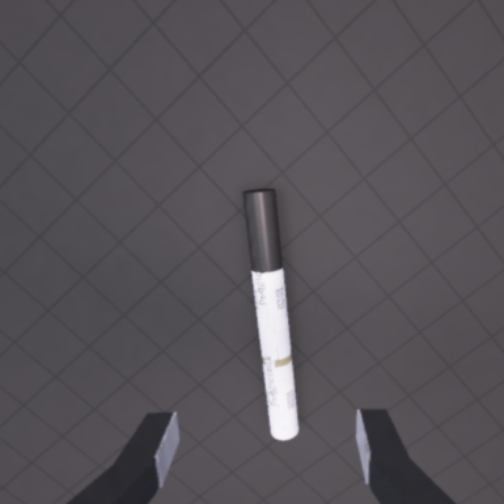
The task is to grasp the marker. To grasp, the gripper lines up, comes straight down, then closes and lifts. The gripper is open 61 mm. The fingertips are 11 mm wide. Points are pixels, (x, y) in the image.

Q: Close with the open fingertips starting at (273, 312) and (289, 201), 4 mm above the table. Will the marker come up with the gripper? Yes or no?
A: No
